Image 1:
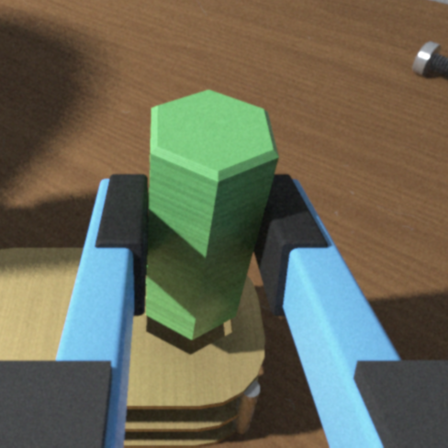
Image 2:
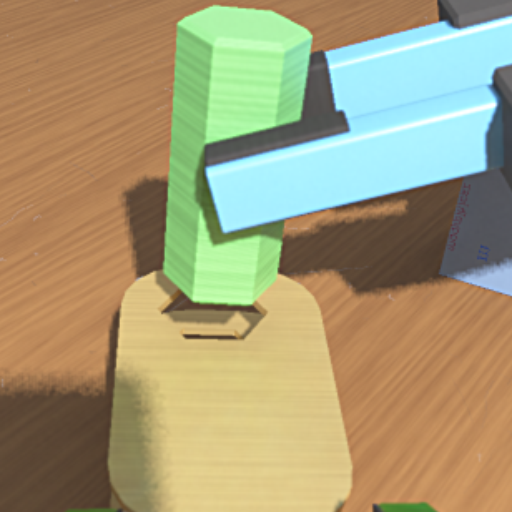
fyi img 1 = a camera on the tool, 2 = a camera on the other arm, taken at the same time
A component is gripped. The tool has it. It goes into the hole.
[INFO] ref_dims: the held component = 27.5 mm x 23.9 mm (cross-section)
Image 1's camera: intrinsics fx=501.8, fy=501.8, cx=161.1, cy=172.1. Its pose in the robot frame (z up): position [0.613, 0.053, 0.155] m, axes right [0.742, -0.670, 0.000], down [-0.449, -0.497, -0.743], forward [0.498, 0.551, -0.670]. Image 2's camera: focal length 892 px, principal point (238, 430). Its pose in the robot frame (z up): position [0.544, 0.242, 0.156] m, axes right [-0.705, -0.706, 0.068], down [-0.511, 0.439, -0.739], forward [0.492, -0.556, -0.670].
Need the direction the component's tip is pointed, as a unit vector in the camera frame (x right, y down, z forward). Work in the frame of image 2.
[-0.10, 0.76, 0.64]
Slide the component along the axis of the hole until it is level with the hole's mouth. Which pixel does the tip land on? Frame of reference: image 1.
(188, 313)
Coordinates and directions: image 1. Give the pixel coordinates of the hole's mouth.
(188, 309)
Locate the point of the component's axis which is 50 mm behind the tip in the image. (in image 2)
(241, 72)
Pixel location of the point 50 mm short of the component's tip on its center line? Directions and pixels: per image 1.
(207, 162)
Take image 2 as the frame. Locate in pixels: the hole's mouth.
(213, 310)
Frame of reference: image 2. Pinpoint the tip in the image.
(219, 280)
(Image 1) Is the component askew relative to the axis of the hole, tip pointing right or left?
Left
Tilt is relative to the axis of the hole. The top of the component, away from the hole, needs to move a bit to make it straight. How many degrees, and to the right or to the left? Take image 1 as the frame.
2.3° to the left
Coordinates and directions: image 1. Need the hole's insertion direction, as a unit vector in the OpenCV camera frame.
[0.00, 0.74, 0.67]
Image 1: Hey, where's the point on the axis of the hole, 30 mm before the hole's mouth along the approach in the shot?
(192, 242)
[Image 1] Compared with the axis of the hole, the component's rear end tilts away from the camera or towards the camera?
Towards
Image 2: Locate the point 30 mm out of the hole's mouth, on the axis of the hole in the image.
(219, 201)
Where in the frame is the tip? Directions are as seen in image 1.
(189, 295)
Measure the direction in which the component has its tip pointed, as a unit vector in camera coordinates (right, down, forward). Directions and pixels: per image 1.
[-0.04, 0.72, 0.70]
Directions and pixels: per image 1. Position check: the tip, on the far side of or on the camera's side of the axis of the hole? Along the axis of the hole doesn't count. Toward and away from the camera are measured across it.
Camera's side
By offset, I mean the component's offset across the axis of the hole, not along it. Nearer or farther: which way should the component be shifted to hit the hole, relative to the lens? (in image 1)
Farther
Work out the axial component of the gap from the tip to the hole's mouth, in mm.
8.9 mm
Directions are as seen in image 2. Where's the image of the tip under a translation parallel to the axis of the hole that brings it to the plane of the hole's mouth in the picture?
(217, 310)
